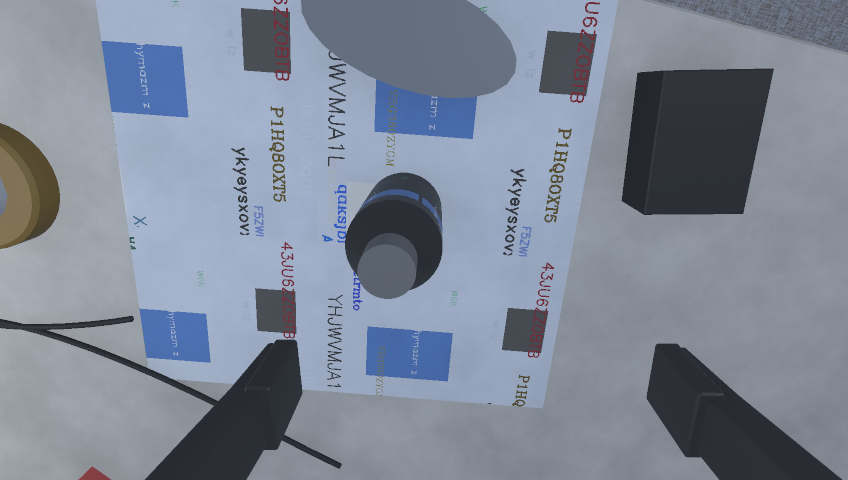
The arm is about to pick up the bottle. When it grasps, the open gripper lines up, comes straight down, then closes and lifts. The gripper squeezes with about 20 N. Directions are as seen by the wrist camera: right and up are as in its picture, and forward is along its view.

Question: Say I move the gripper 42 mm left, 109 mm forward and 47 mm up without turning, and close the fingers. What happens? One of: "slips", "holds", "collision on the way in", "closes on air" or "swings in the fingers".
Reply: slips

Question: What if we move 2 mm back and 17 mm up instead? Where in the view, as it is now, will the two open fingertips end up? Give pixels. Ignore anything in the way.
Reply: (298, 307) and (652, 310)

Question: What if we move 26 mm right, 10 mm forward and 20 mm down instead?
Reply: (395, 422) and (720, 427)

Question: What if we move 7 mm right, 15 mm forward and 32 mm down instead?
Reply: (333, 455) and (647, 460)

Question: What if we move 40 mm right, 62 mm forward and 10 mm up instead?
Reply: (435, 302) and (673, 303)
